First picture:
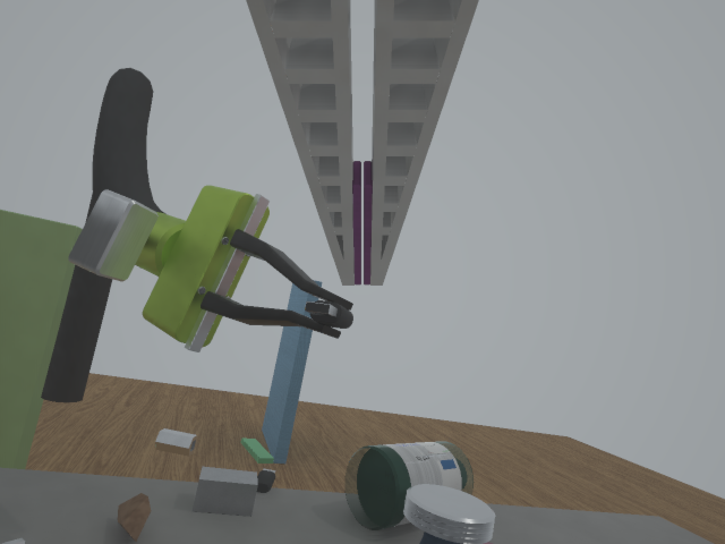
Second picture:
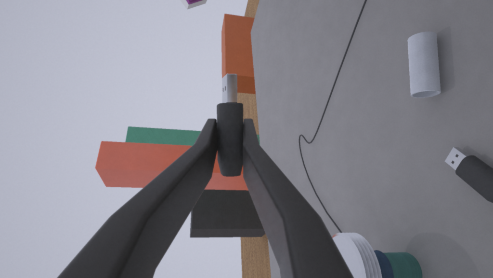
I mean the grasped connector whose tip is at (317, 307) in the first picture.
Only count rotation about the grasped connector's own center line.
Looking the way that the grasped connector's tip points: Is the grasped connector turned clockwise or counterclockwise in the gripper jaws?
clockwise
